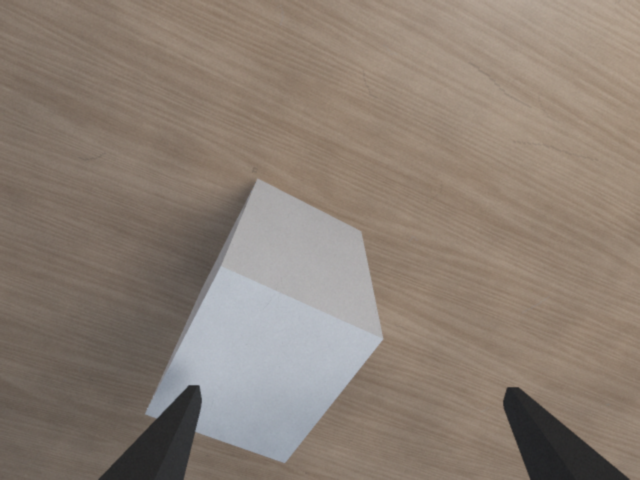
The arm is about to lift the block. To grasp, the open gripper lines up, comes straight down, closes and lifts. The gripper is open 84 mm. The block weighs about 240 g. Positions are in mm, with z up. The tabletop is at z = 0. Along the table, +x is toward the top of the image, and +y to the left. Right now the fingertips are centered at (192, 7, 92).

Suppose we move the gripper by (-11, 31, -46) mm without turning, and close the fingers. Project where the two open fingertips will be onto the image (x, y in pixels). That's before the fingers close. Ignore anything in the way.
(153, 321) and (371, 322)

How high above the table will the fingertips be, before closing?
46 mm

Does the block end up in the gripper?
Yes.
